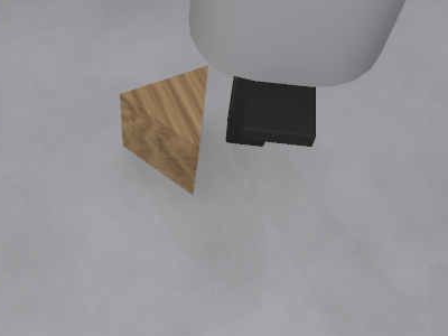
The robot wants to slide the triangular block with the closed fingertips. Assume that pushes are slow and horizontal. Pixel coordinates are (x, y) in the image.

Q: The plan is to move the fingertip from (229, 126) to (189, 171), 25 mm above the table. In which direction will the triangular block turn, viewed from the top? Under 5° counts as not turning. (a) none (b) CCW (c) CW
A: c
